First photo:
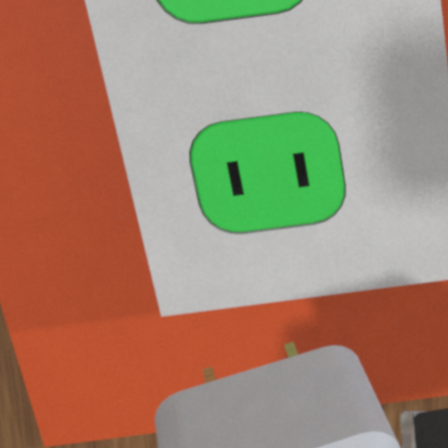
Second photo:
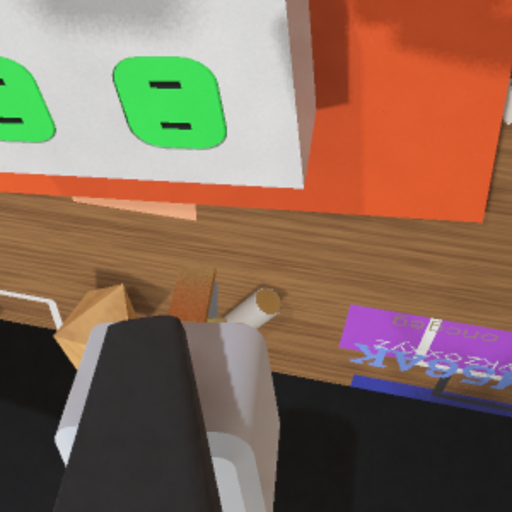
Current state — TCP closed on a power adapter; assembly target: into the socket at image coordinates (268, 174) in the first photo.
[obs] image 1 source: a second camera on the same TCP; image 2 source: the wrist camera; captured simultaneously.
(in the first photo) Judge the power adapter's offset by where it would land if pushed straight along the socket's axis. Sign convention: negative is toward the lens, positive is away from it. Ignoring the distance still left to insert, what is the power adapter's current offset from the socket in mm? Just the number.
15
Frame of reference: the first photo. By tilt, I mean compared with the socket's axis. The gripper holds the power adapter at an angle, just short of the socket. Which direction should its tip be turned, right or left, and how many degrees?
Right, 15 degrees
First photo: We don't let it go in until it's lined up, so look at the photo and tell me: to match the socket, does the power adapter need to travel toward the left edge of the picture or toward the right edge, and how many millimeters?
Toward the left edge, 5 mm
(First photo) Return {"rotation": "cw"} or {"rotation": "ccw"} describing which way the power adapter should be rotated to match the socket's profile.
{"rotation": "cw"}
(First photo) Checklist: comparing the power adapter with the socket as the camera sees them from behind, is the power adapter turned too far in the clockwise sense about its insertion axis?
No
